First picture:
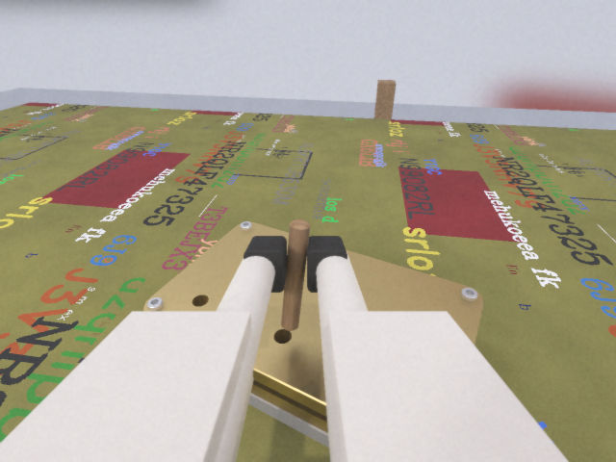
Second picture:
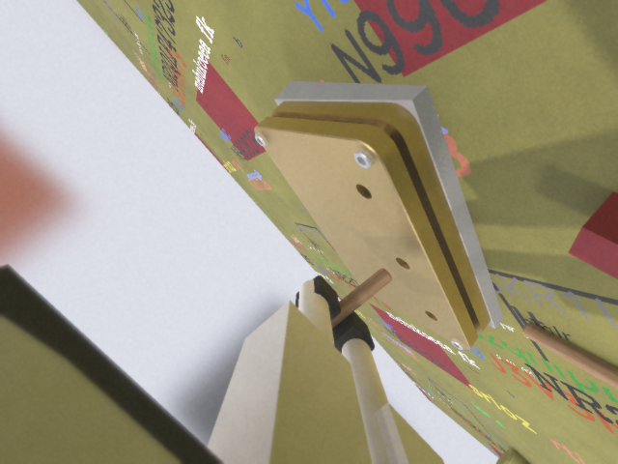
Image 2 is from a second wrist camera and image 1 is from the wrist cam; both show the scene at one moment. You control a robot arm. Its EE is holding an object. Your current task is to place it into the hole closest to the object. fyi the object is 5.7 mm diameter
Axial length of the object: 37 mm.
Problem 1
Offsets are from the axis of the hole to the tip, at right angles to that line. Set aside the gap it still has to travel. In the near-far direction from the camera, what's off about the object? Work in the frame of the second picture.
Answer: It's too near the camera.

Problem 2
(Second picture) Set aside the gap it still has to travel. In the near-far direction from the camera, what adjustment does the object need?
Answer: Move it farther from the camera.

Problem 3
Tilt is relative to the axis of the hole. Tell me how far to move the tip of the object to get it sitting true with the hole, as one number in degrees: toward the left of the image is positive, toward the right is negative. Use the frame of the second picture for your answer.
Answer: 10.5°

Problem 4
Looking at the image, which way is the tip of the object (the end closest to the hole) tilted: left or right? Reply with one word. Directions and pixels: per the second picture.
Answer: right

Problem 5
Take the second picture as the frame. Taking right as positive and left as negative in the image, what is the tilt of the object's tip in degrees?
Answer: 10.5°

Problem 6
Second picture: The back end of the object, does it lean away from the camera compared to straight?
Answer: Yes

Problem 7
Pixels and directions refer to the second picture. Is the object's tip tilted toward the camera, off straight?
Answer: Yes.

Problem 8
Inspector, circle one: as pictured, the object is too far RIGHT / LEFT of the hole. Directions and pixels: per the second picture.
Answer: Left
